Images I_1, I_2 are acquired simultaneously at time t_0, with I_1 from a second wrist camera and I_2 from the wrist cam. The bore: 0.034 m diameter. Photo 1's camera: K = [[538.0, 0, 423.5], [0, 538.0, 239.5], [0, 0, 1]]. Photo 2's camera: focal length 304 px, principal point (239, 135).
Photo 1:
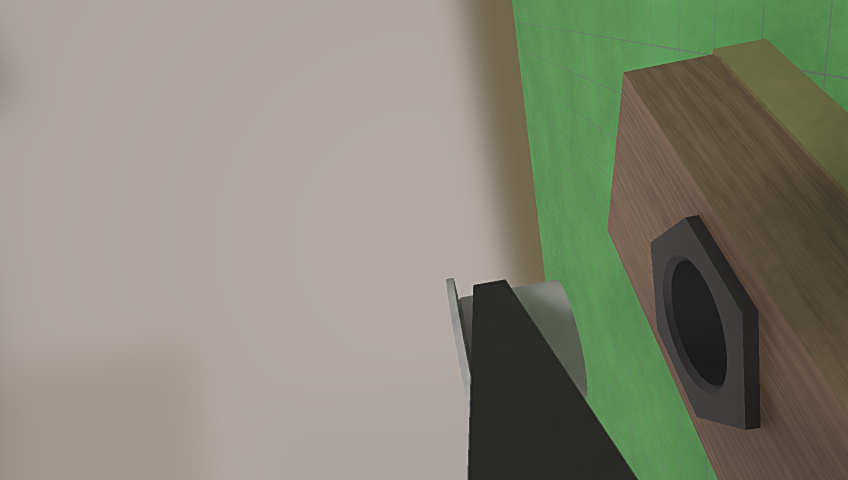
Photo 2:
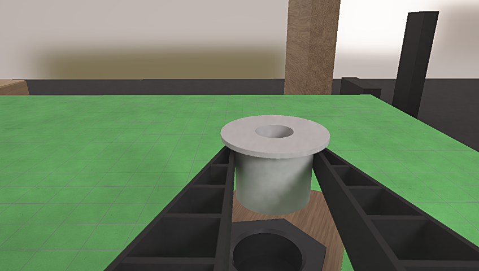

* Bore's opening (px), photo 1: (691, 322)
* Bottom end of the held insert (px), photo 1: (568, 338)
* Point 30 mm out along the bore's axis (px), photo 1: (580, 340)
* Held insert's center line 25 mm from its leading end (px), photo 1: (479, 355)
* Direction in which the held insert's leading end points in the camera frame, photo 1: [0.98, -0.19, -0.06]
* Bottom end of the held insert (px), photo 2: (272, 193)
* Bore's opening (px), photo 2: (267, 252)
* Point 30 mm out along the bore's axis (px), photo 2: (269, 199)
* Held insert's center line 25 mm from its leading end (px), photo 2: (273, 142)
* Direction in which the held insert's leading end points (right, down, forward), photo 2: [0.01, 0.93, 0.36]
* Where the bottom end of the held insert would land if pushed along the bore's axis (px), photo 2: (269, 252)
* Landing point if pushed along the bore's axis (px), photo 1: (690, 318)

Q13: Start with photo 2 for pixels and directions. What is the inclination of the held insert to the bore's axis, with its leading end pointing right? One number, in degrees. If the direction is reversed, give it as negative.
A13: 0

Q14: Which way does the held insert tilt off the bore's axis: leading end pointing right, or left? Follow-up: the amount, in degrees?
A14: 0 deg

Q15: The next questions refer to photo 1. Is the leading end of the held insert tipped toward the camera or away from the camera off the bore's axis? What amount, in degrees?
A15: Away, 1 deg
